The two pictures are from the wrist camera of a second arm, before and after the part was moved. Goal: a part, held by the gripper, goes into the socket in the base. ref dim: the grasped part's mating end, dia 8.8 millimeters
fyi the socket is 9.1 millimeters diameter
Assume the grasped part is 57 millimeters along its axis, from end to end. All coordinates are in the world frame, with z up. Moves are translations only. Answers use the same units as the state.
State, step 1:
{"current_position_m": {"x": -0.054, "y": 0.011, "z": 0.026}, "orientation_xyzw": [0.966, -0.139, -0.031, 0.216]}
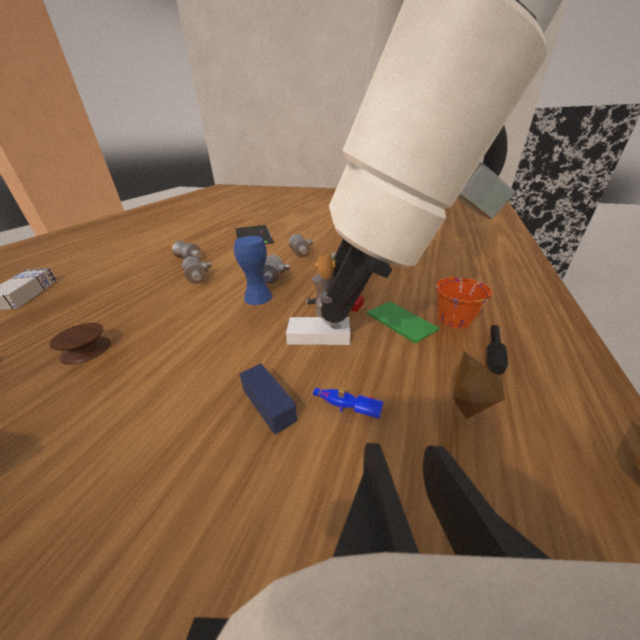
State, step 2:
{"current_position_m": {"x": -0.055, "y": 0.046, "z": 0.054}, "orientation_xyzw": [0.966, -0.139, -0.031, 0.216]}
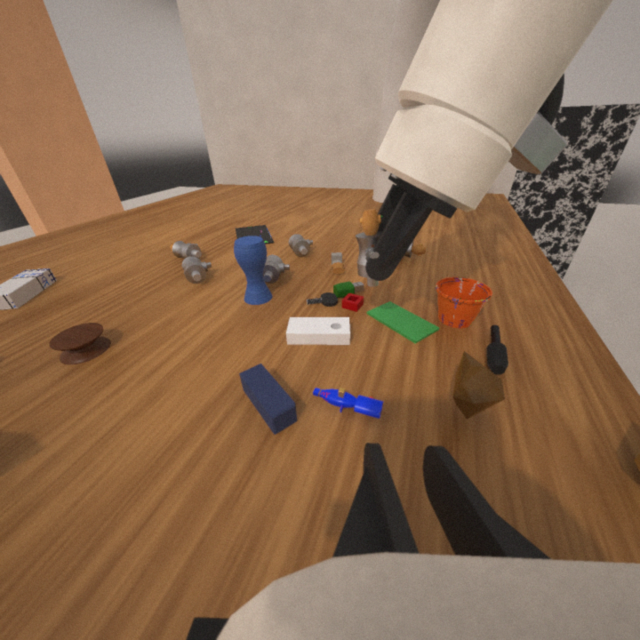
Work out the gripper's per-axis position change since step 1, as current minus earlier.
{"x": -0.001, "y": 0.035, "z": 0.028}
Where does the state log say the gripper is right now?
{"x": -0.055, "y": 0.046, "z": 0.054}
